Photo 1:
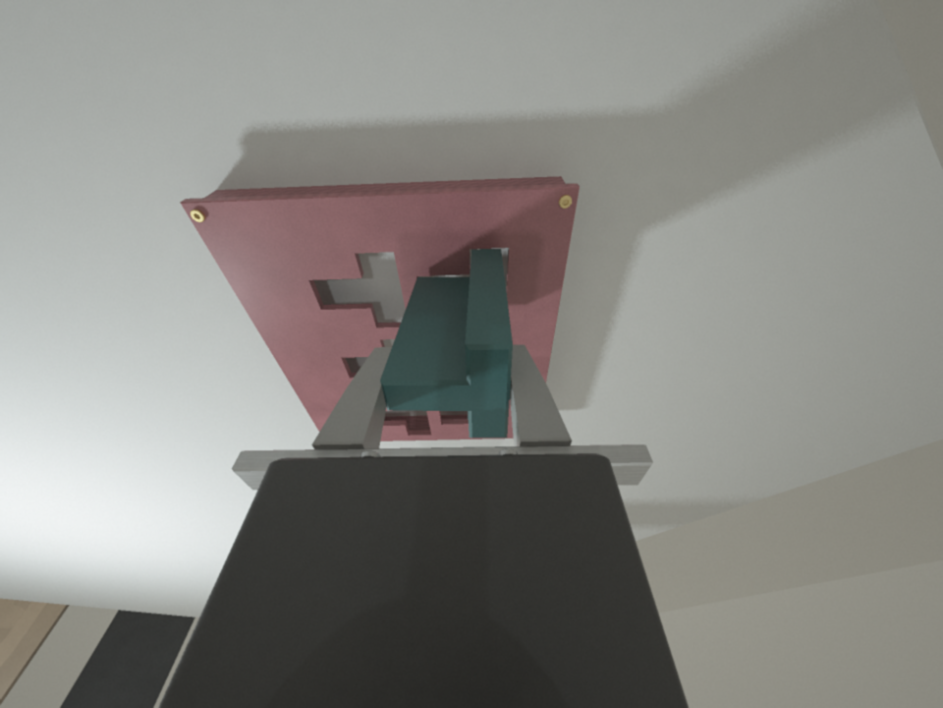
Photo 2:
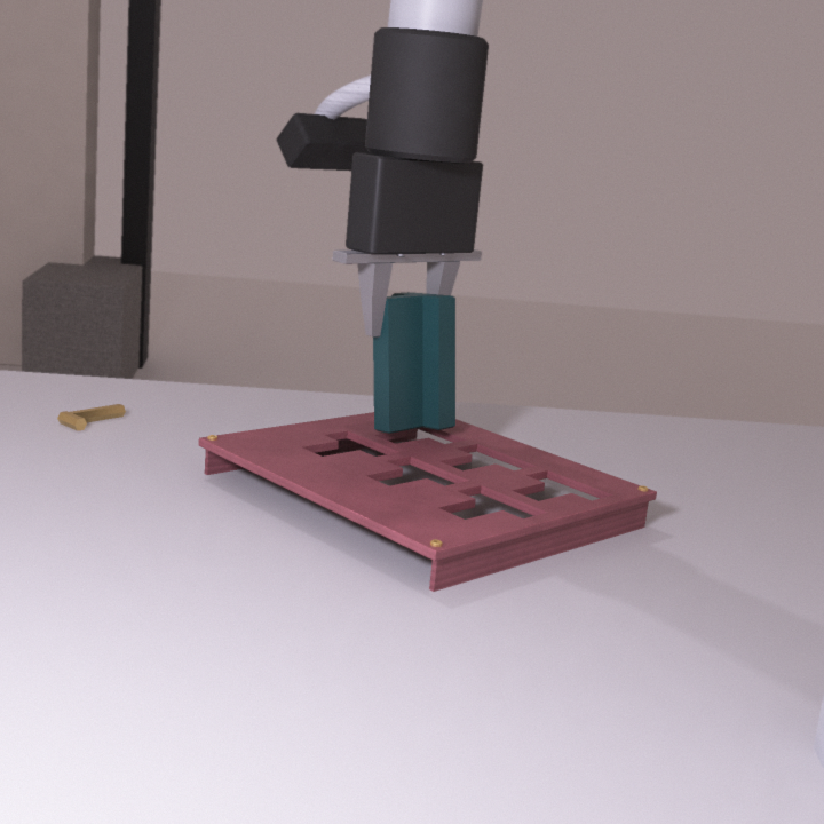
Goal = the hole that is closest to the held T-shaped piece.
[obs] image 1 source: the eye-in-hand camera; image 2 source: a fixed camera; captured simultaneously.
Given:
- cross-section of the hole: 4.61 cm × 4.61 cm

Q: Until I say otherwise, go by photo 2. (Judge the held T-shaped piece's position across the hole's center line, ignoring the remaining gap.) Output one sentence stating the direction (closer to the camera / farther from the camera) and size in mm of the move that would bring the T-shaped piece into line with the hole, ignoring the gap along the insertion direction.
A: Move it 1.6 mm closer to the camera.

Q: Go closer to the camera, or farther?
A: Closer.

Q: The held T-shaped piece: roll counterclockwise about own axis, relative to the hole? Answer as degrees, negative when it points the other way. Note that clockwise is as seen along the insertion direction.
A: -0.6

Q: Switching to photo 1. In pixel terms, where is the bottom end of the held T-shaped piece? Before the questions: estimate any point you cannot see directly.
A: (459,288)

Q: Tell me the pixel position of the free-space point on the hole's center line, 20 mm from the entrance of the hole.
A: (462,314)

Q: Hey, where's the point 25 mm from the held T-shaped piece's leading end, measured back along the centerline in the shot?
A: (456,313)

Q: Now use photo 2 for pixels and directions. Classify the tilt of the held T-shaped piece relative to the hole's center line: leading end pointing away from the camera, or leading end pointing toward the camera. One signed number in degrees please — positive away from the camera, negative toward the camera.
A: -4.1

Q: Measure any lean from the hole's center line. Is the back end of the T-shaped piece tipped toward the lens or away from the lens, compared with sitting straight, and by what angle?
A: Away from the lens, 4.1°

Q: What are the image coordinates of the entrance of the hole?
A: (413,434)

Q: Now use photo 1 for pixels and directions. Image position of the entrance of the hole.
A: (463,290)

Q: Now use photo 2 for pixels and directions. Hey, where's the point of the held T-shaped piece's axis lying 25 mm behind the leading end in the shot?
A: (406,386)

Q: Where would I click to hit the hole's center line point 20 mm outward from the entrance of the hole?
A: (416,402)

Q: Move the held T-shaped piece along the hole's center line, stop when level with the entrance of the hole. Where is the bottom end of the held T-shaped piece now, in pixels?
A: (406,433)

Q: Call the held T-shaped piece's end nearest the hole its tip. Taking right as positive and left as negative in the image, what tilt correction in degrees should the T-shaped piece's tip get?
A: -6.0°

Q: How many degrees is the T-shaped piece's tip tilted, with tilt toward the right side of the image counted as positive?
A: 6.0°

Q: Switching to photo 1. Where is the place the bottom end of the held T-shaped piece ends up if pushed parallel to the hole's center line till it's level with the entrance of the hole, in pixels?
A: (459,284)

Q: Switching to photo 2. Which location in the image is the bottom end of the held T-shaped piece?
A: (407,427)
